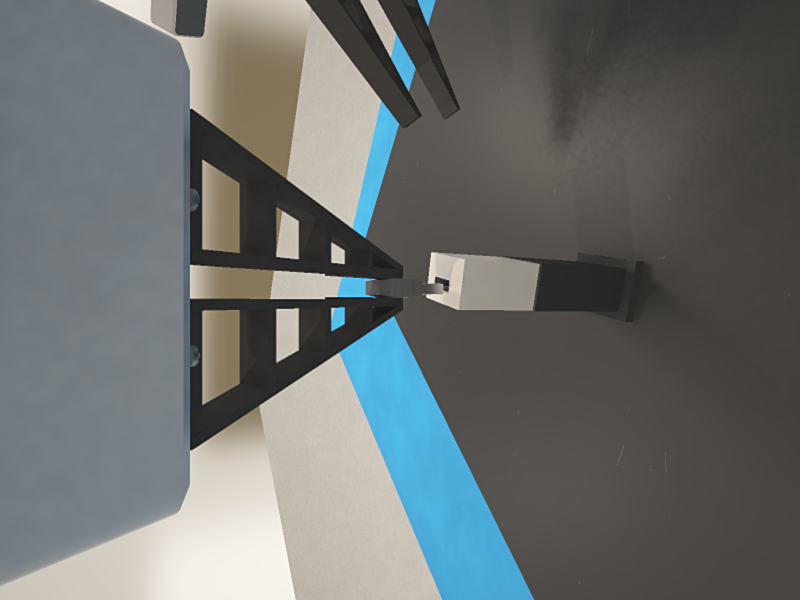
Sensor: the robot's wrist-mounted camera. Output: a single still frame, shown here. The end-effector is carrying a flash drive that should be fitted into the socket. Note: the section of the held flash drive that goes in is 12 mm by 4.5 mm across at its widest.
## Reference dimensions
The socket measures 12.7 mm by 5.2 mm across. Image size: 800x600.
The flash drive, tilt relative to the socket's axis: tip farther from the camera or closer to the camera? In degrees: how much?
Farther, 6°

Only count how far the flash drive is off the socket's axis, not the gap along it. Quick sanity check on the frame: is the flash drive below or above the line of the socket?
Below

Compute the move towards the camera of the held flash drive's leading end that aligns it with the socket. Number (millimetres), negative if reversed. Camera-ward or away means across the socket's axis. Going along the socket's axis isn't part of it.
-2

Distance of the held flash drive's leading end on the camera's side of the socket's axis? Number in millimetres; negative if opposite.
2

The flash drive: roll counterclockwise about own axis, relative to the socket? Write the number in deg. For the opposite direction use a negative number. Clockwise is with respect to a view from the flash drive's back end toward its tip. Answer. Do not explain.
11

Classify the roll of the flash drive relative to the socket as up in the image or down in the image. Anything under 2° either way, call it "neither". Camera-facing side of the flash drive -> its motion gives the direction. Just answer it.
Up

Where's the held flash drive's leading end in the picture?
(435, 289)

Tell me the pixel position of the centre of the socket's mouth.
(441, 284)

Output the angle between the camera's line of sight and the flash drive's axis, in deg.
53°

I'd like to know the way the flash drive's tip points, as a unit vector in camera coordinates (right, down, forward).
[0.84, 0.01, 0.54]

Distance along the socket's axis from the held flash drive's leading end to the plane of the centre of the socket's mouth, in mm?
5 mm

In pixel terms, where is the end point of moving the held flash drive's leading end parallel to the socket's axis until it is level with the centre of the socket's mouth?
(443, 289)

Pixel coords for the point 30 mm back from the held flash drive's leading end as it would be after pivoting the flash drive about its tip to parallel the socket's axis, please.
(372, 287)
